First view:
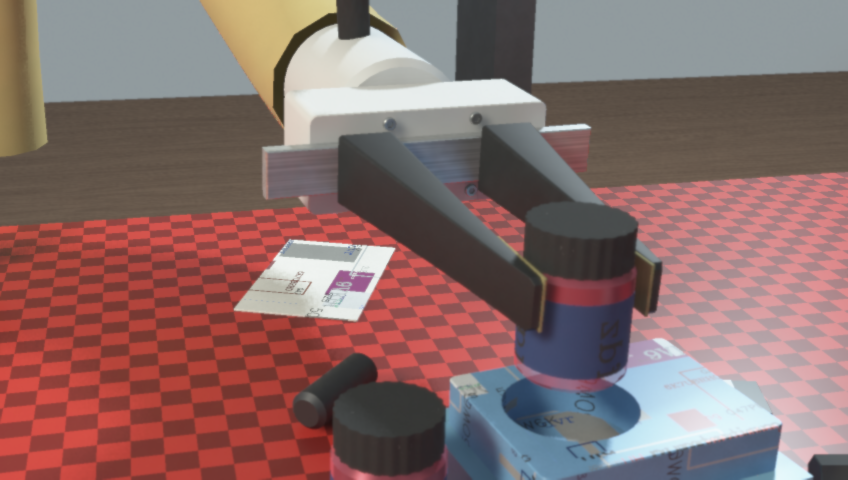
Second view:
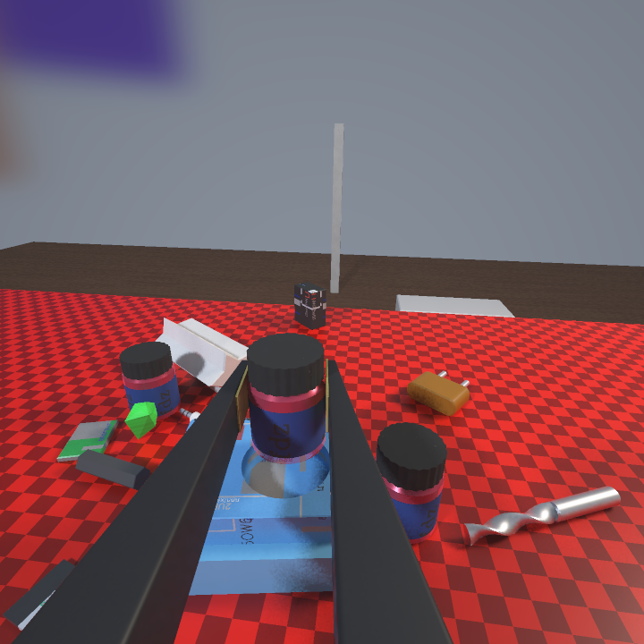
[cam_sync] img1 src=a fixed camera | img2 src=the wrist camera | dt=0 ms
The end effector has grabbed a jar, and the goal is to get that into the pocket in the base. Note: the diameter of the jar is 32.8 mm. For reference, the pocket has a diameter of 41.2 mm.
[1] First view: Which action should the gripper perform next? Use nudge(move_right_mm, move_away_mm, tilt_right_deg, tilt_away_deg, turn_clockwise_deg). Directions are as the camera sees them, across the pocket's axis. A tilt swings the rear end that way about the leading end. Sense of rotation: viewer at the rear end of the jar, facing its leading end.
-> nudge(1.1, 1.0, 0, 0, 0)
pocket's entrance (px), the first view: (570, 404)
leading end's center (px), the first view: (569, 369)
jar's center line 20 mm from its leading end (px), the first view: (574, 306)
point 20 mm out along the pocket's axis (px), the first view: (575, 344)
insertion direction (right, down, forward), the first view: [-0.02, 0.93, 0.36]
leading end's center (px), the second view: (289, 440)
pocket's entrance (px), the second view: (286, 461)
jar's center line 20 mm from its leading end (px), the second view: (287, 403)
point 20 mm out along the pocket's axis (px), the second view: (285, 427)
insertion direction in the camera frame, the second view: [-0.01, 0.92, 0.40]
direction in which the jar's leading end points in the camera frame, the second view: [-0.01, 0.92, 0.40]
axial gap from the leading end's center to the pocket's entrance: 12 mm
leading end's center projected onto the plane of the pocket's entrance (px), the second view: (289, 461)
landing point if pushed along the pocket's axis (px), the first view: (566, 406)
